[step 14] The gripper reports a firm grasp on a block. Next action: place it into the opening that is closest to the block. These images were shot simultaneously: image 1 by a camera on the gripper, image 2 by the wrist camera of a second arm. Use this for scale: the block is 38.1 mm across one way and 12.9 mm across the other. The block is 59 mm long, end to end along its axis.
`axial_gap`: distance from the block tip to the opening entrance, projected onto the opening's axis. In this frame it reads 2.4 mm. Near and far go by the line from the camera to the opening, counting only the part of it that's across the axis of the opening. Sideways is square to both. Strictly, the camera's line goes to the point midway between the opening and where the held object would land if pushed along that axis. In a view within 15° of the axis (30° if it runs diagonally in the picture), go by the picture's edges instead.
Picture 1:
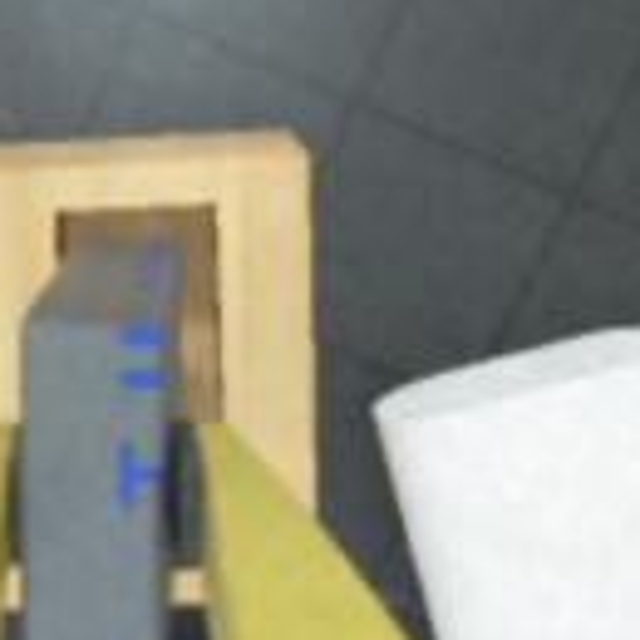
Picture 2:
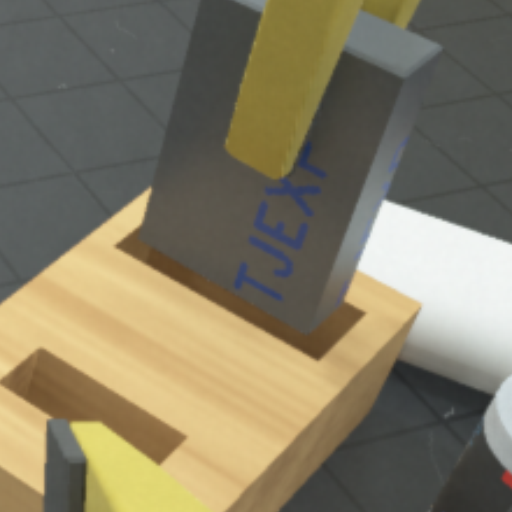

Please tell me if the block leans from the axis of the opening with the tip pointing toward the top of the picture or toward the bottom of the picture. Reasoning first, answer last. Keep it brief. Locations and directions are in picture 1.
Tip at (130, 389)
50 mm back along its center line: (97, 502)
If it were straight, that would be at (123, 517)
The difference has a component of 13.1 px toward the top of the picture
At about 9.9 px/mm, that's 13.1 / 9.9 = 1.3 mm
Its back end leans asin(1.3 / 50) = 1° that way, so its tip points toward the bottom of the picture
Final answer: Down
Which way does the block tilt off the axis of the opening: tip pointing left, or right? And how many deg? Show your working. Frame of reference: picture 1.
Tip at (130, 389)
50 mm back along its center line: (97, 502)
If it were straight, that would be at (123, 517)
The difference has a component of 26.4 px left
At about 10.42 px/mm, that's 26.4 / 10.42 = 2.5 mm
Its back end leans asin(2.5 / 50) = 3° that way, so its tip points right
Final answer: 3° right
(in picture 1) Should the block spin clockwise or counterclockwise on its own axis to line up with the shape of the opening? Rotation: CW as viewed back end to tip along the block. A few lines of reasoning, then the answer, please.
Across its tip, its midline runs from (83, 388) to (176, 390)
Matched to the opening, that would run from (83, 390) to (176, 388)
So it's rolled about 3° clockwise
Final answer: Counterclockwise
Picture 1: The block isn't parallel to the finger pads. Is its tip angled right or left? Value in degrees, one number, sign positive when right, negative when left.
4
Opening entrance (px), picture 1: (142, 384)
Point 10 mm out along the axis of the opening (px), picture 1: (141, 405)
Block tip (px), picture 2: (237, 273)
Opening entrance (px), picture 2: (238, 279)
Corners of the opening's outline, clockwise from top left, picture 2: (113, 246), (165, 204), (367, 312), (318, 361)
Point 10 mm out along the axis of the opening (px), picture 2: (253, 240)
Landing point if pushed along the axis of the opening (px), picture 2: (233, 282)
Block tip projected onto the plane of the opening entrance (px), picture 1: (130, 384)
